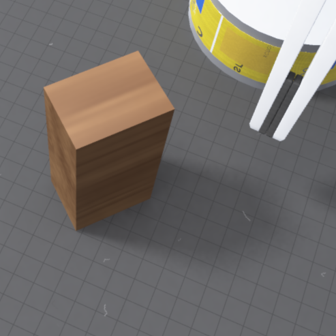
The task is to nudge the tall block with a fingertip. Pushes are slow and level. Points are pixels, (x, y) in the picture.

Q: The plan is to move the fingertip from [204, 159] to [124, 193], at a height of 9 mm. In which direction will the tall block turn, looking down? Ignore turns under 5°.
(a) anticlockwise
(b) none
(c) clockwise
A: c
